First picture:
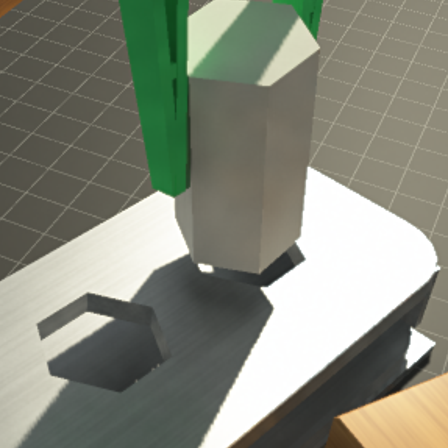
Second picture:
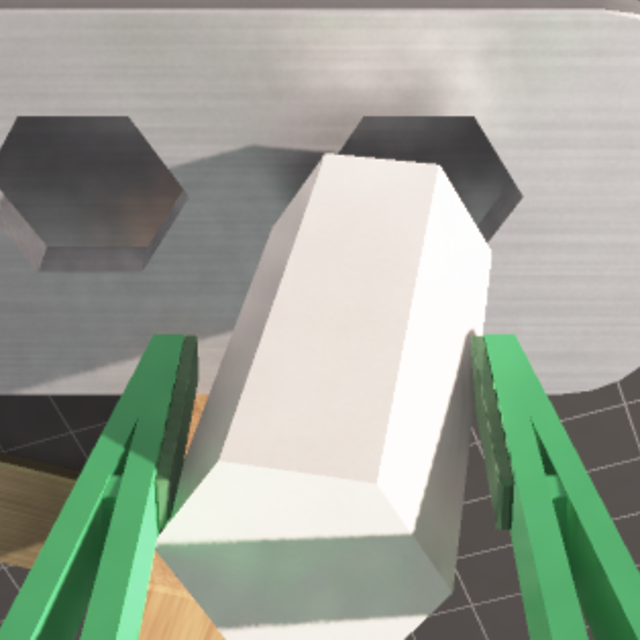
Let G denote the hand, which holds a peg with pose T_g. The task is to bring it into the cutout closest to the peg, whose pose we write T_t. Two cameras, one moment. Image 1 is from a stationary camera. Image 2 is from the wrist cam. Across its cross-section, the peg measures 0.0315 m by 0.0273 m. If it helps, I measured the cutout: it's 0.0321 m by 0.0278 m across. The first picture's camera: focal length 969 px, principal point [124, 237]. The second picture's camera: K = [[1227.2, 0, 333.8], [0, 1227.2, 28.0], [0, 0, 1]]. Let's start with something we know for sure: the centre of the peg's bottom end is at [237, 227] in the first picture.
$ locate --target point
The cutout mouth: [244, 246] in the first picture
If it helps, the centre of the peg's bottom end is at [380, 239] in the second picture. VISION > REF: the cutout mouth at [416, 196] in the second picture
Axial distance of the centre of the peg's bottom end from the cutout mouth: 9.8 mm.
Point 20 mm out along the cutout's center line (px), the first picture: [255, 183]
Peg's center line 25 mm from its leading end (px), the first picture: [239, 152]
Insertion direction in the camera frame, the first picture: [-0.05, 0.77, 0.64]
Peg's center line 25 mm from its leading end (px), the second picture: [350, 360]
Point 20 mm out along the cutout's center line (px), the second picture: [424, 281]
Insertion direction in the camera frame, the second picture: [0.00, -0.45, 0.89]
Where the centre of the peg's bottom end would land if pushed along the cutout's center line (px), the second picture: [378, 200]
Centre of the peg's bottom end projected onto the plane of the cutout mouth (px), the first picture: [232, 256]
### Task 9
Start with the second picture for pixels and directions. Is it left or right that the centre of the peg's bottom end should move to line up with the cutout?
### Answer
Right
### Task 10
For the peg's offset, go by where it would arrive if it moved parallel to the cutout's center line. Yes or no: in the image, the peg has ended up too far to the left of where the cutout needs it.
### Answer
Yes
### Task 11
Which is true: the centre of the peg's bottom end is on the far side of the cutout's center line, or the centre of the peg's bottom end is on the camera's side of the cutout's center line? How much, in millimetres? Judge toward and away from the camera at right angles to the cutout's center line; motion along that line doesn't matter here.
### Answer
0.1 mm to the far side
